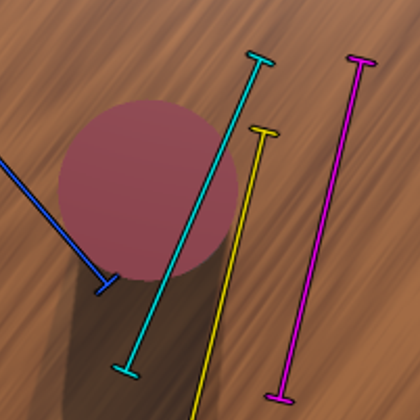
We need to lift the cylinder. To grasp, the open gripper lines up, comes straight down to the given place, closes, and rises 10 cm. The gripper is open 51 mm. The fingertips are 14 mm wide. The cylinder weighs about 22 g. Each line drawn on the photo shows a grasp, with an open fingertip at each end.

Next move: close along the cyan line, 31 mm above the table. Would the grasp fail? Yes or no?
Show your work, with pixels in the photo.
Open fingertips: [125, 371] and [260, 59]
Way in: clear.
The fingers overlap it by 19 mm from their tips.
Width at the pads: 24 mm
Once gripped, the pads press on it head-on.
Weight: about 22 g
Center of mass: [154, 197], 7 mm horizontally from the middle of where it's gripped
The pads can hold that.
Answer: No
